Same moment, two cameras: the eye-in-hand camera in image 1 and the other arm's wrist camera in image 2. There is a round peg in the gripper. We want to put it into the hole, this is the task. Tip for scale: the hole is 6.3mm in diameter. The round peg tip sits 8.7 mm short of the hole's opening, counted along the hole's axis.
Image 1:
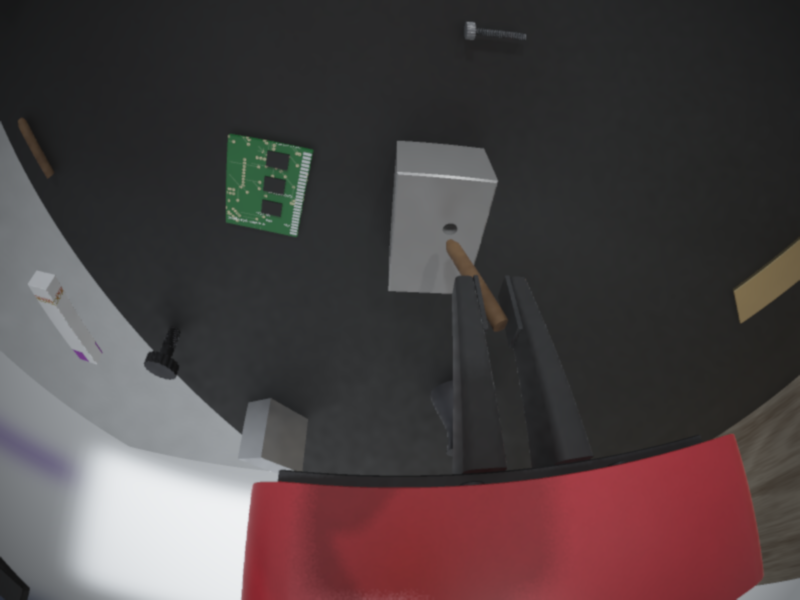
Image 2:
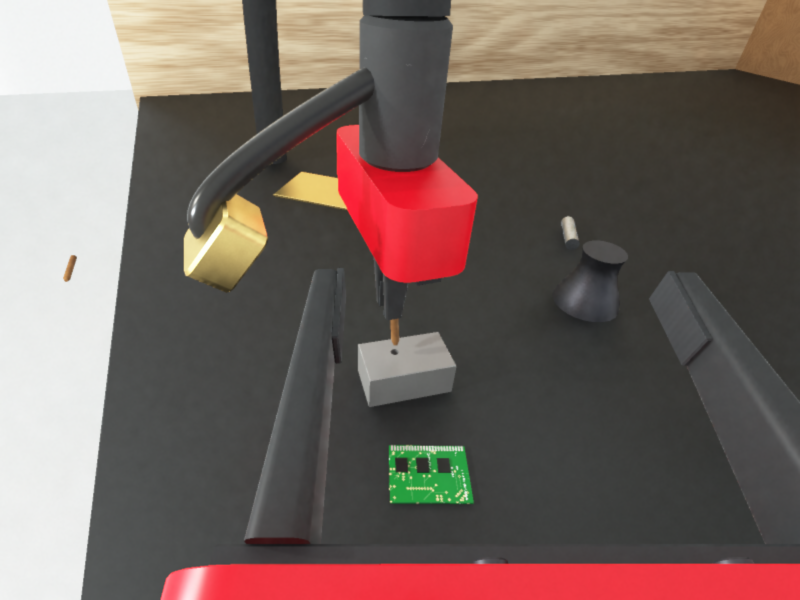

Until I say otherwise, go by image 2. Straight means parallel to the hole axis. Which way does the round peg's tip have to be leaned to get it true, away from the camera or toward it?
Away
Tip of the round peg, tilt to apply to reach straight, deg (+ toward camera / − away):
-17°
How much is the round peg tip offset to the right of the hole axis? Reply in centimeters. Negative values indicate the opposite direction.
0.0
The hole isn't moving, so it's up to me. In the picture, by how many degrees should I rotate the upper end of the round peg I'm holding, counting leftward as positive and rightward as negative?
-6°
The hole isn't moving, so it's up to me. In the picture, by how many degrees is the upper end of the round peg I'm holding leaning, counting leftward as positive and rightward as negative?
6°
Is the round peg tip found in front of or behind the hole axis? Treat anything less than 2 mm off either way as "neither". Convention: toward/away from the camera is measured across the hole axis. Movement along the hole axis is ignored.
neither
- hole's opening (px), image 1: (450, 229)
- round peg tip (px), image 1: (449, 242)
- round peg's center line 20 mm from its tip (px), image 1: (471, 276)
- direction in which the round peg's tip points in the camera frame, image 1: [-0.32, -0.73, 0.60]
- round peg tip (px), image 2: (395, 344)
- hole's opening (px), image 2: (394, 352)
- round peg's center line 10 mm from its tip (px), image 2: (394, 332)
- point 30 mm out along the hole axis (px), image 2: (397, 322)
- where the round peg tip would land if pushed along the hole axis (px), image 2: (394, 353)
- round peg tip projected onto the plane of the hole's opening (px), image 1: (447, 228)
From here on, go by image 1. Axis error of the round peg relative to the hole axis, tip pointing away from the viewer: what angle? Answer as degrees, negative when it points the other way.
-5
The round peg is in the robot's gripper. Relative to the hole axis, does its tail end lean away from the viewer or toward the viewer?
away
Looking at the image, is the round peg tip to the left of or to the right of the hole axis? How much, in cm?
0.1 cm left
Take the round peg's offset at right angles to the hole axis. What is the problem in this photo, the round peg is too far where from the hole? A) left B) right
A
